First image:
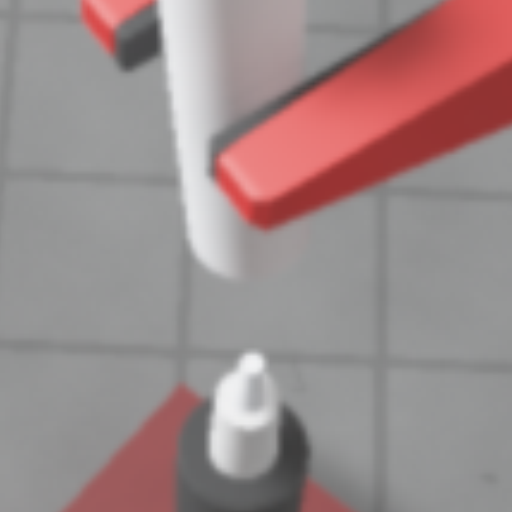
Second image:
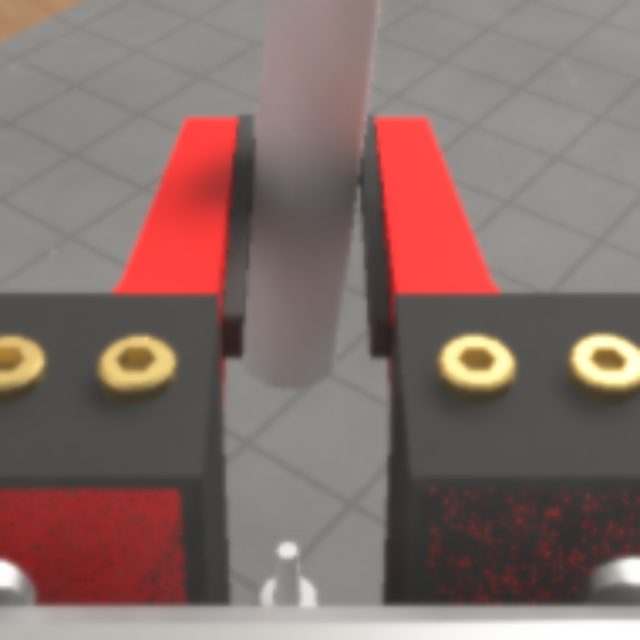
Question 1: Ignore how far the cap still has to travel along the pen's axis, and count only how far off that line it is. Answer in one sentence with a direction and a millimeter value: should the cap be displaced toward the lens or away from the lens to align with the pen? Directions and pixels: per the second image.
It should be displaced 1.8 mm toward the lens.
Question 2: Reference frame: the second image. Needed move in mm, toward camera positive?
1.8 mm
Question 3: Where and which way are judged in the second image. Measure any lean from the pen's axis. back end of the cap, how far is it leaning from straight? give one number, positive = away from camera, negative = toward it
+3°
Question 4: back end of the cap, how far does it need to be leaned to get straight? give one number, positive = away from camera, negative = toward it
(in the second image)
-3°
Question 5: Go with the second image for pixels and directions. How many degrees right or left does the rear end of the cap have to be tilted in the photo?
5° left.
